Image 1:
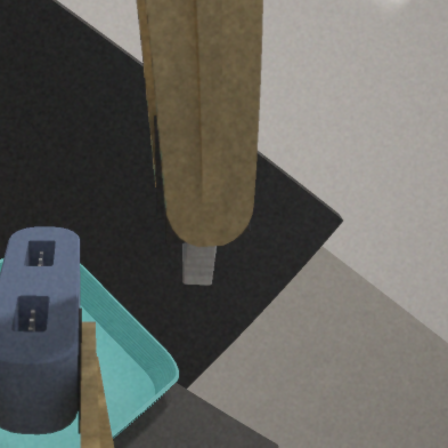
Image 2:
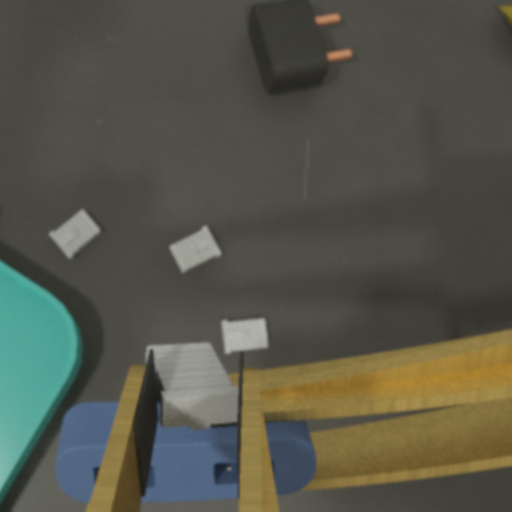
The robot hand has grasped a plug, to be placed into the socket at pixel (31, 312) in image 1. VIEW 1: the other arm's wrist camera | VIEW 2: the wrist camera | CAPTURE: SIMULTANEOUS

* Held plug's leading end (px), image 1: (196,265)
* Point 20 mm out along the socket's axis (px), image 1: (27,211)
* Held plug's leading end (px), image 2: (177,356)
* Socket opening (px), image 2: (244,472)
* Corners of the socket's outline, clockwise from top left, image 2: (213,463), (274,459), (274,481), (214,485)
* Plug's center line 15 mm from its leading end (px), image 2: (199,401)
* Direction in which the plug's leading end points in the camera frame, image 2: [-0.34, -0.25, 0.91]
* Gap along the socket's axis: 3 mm
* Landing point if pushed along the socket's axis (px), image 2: (177,347)
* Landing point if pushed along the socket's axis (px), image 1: (195,279)

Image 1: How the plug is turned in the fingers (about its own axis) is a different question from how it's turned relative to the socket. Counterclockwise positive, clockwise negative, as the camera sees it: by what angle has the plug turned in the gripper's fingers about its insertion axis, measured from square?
-6°

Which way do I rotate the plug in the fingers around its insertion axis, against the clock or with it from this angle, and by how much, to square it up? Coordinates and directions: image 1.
Against the clock, 6°

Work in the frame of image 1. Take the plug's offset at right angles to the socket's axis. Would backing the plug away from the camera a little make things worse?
Yes

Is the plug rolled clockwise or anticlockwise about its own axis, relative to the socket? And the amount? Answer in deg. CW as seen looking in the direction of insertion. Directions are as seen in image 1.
Clockwise, 6 degrees

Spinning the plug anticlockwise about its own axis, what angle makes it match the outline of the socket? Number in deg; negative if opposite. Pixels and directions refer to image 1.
6

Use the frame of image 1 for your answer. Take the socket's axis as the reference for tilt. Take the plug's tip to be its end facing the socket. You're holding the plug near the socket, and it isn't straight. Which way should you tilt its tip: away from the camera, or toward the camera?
toward

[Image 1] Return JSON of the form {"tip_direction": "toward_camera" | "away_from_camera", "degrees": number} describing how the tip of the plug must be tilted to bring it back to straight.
{"tip_direction": "toward_camera", "degrees": 12}

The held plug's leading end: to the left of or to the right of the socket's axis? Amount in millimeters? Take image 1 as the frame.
Right, 31 mm

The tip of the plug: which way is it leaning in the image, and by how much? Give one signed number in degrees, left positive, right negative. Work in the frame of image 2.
12°

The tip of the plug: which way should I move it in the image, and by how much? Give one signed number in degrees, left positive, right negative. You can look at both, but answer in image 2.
-12°
